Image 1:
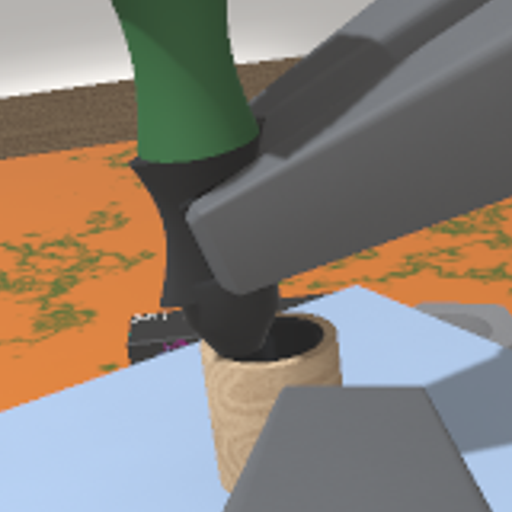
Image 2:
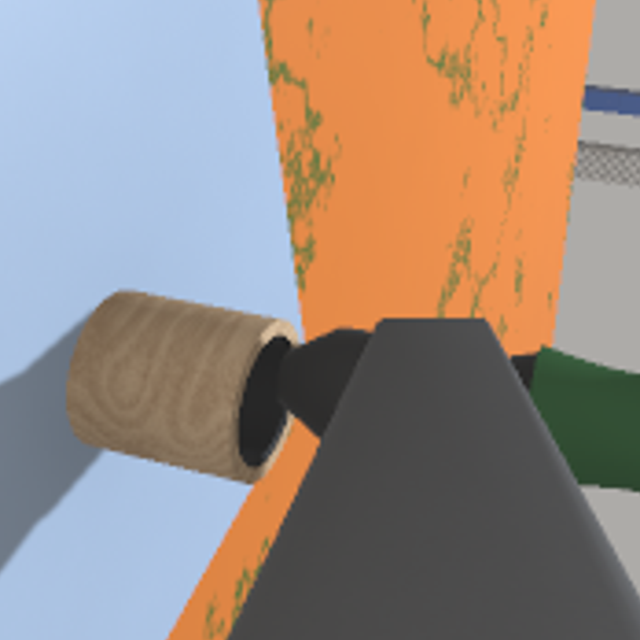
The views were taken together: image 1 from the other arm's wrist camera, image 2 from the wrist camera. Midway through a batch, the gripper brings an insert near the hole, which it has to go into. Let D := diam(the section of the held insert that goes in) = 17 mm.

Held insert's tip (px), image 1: (239, 346)
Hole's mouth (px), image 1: (268, 338)
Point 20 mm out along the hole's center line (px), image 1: (254, 230)
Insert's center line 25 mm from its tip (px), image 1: (212, 211)
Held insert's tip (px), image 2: (286, 376)
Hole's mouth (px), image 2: (268, 401)
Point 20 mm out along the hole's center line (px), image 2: (397, 429)
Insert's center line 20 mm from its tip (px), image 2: (415, 397)
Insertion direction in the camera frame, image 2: [-0.95, -0.14, 0.29]
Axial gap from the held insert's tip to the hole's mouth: 0.4 mm
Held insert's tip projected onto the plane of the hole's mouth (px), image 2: (284, 376)
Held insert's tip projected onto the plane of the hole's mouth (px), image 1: (239, 348)
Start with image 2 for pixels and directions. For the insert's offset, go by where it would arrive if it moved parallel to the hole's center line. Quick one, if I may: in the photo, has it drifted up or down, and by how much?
Up, 4.0 mm
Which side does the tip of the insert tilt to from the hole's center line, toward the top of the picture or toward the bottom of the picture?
Down
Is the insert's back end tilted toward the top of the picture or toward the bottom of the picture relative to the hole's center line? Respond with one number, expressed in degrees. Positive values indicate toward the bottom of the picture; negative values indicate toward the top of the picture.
-3
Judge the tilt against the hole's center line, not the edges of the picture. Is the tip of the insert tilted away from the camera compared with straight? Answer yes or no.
no
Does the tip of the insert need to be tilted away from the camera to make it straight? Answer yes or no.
yes
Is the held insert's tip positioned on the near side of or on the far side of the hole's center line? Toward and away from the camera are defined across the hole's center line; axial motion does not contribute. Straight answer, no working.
Far side
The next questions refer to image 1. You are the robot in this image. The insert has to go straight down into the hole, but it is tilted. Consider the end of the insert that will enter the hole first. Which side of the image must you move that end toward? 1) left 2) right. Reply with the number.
1
